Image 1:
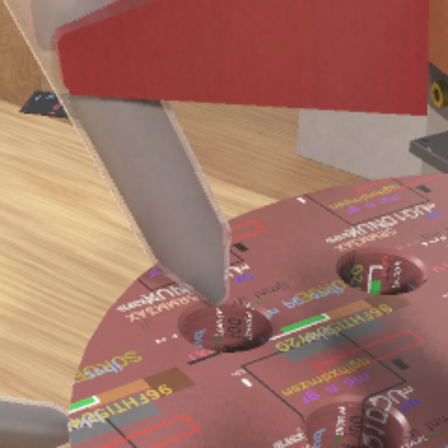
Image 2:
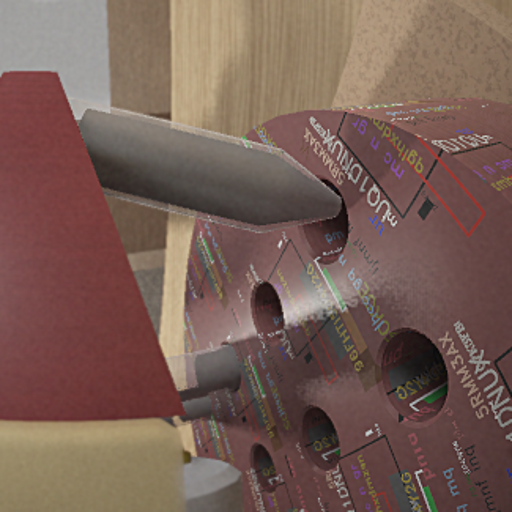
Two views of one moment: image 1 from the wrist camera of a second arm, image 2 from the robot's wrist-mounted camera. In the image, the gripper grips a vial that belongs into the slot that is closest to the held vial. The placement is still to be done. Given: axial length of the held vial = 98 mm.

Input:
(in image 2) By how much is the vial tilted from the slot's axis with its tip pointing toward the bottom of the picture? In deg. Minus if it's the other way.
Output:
+23

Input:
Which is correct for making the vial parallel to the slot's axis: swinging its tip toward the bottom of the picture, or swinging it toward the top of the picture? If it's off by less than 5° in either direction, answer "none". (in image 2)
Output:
up

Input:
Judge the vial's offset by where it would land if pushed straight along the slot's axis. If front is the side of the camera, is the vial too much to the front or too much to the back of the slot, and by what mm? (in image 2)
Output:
Too much to the front, 8.1 mm.

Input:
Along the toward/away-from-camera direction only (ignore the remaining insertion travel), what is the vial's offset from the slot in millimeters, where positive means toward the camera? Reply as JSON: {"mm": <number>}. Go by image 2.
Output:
{"mm": 8.1}

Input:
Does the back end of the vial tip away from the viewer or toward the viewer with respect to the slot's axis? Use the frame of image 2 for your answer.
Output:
away

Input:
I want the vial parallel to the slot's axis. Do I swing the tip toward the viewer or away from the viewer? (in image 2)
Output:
away

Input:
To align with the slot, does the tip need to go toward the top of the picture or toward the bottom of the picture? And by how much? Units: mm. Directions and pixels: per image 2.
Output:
down, 2.0 mm

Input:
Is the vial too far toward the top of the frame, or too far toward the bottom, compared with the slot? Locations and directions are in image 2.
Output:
Too far toward the top
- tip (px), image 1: (218, 298)
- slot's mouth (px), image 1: (227, 324)
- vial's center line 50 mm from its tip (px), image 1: (116, 104)
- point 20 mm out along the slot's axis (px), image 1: (230, 236)
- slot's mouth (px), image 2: (320, 220)
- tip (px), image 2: (336, 206)
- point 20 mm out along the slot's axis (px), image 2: (243, 236)
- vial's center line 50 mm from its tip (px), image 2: (102, 149)
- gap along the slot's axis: 1.1 mm
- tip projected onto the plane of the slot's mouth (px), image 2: (340, 206)
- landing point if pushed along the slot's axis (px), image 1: (218, 302)

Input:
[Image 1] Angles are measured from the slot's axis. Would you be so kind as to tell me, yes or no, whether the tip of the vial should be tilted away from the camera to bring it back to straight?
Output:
No
